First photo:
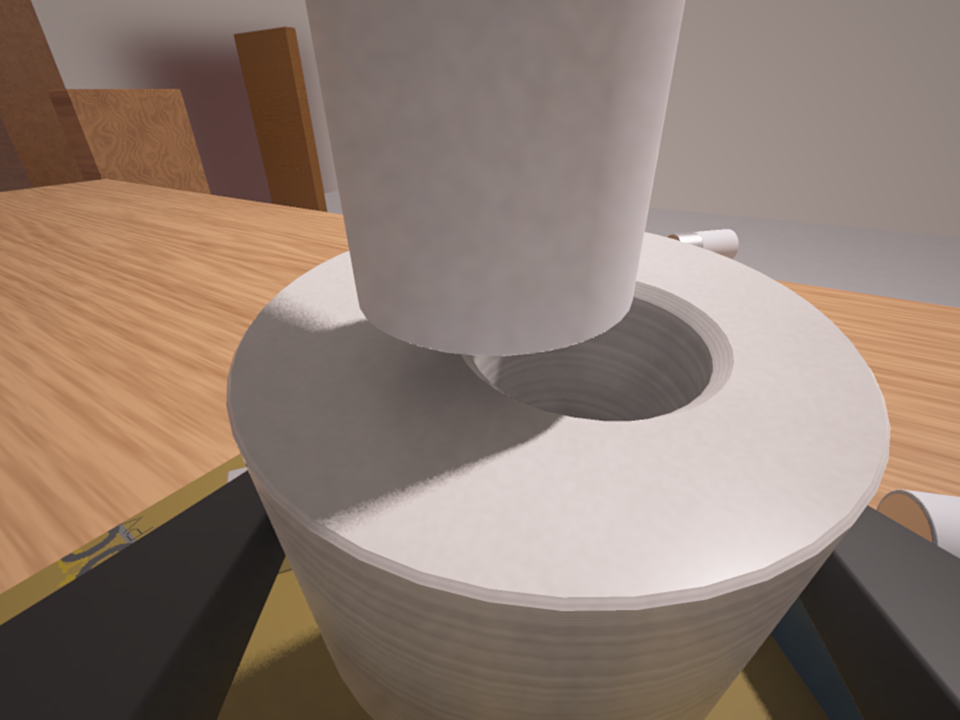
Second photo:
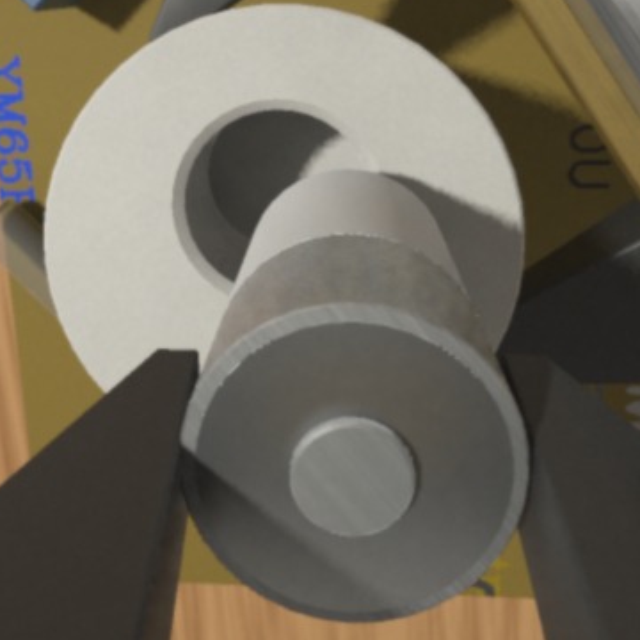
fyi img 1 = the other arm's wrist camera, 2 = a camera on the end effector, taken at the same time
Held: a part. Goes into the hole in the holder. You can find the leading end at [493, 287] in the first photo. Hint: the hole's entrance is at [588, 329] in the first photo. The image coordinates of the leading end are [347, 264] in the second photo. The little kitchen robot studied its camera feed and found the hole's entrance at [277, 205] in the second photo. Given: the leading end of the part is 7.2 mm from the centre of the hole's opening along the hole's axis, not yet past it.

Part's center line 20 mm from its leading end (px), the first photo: [493, 39]
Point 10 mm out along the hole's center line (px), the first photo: [601, 245]
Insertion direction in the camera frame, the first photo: [0.01, 0.81, 0.58]
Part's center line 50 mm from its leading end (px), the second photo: [351, 472]
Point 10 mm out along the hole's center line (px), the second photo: [274, 221]
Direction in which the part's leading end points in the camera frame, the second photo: [0.07, -0.18, 0.98]
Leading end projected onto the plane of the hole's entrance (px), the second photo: [345, 250]
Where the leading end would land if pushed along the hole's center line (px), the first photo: [493, 348]
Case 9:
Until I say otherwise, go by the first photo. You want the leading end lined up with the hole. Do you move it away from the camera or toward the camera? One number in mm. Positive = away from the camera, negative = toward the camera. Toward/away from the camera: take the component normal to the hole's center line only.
5.3
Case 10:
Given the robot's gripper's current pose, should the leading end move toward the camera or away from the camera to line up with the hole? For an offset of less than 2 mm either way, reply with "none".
Away
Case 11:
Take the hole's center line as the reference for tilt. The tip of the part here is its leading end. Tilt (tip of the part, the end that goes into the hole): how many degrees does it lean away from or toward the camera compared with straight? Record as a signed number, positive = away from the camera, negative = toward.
-3°
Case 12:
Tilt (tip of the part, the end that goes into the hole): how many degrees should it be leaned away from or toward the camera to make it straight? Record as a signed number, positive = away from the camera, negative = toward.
3°
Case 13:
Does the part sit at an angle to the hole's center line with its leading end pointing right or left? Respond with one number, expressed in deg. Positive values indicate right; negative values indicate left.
1
